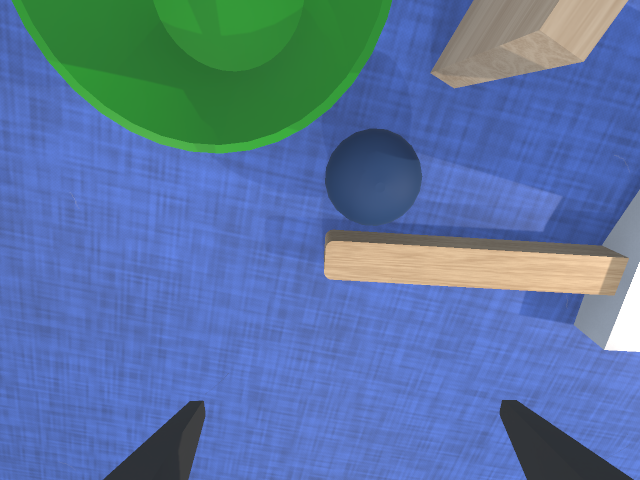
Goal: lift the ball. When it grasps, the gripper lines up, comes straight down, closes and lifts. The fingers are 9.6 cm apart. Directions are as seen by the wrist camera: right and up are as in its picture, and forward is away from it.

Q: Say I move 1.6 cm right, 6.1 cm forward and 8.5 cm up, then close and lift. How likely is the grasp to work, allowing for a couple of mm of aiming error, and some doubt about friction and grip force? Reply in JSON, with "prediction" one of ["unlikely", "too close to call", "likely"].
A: {"prediction": "likely"}

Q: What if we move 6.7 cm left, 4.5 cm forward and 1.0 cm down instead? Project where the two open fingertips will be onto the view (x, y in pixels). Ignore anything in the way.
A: (89, 381) and (301, 381)

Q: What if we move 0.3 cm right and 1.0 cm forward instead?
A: (221, 393) and (493, 393)

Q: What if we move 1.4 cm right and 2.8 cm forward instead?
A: (262, 374) and (499, 373)

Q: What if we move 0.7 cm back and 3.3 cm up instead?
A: (196, 308) and (513, 307)

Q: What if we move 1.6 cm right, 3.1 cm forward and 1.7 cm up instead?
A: (269, 330) and (501, 329)
